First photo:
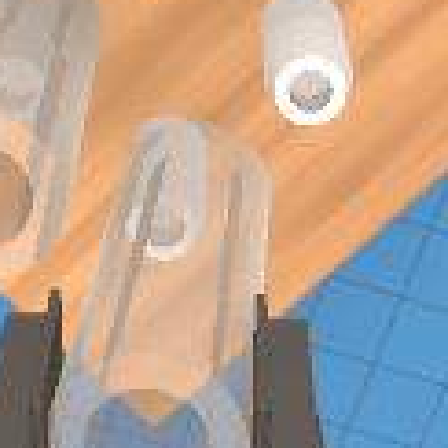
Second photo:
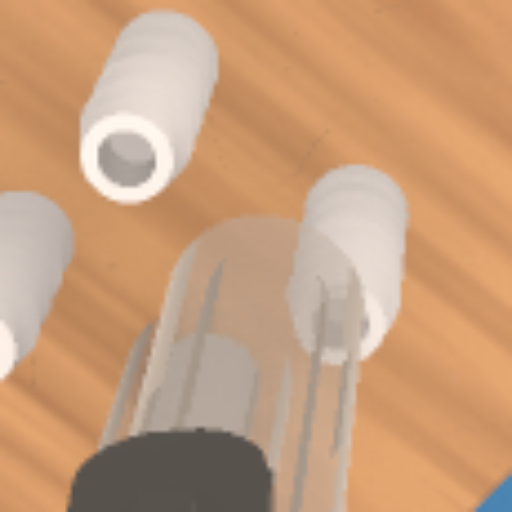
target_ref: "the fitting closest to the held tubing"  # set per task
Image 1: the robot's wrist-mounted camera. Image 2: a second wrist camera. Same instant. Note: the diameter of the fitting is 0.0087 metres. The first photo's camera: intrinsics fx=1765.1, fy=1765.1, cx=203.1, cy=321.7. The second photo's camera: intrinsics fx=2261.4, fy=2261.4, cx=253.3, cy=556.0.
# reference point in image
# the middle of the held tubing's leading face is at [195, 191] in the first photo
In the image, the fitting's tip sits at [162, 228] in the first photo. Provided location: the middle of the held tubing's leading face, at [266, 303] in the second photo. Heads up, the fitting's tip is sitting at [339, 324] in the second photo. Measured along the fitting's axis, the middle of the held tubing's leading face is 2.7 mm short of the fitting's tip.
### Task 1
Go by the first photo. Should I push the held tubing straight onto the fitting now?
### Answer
No. Tilt the held tubing's rear end 3 degrees right, pivoting on its leading end. Shift the held tubing 3.0 mm left and 5.1 mm away from the camera. Then guide it straight on.
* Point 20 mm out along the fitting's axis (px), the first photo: [156, 314]
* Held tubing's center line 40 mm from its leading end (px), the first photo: [158, 382]
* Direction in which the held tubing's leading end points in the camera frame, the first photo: [0.06, -0.43, 0.90]
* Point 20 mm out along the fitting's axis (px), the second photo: [320, 447]
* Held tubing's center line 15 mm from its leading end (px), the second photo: [247, 405]
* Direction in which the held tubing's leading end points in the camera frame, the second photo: [0.09, -0.56, 0.83]
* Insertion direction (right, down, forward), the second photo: [0.10, -0.51, 0.86]
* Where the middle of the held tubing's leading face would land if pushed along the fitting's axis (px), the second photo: [269, 288]
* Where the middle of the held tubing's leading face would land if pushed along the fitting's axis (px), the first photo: [195, 181]
